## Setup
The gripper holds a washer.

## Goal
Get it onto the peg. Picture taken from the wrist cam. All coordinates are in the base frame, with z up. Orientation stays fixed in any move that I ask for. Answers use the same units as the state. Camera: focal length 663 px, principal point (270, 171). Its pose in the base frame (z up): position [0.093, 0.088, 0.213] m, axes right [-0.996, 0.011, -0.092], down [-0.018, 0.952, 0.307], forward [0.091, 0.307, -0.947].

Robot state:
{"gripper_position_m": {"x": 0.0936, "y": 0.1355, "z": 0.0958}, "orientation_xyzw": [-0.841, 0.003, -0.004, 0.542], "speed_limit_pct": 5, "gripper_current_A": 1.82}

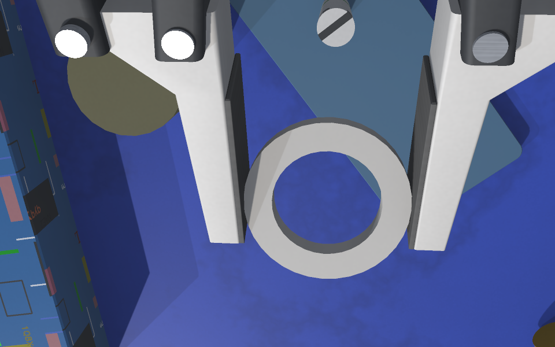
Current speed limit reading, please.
5%
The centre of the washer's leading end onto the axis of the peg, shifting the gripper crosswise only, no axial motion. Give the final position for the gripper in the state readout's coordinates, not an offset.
{"x": 0.0925, "y": 0.1087, "z": 0.0958}
